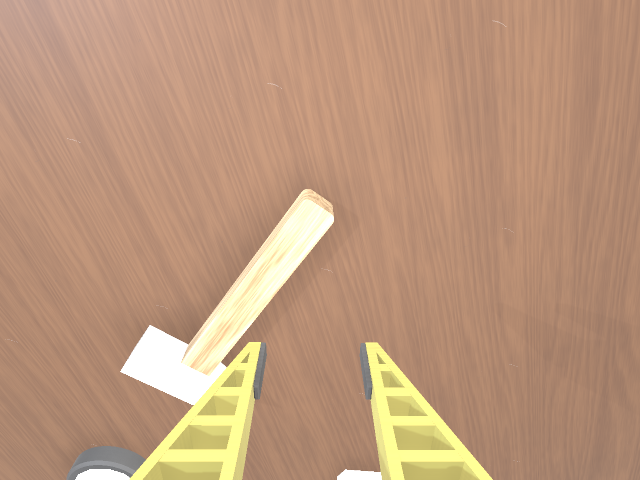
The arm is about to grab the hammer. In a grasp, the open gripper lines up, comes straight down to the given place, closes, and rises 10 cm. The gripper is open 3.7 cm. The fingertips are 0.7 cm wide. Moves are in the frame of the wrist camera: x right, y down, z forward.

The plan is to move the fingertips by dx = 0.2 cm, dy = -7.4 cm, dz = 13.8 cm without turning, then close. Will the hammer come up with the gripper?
No.
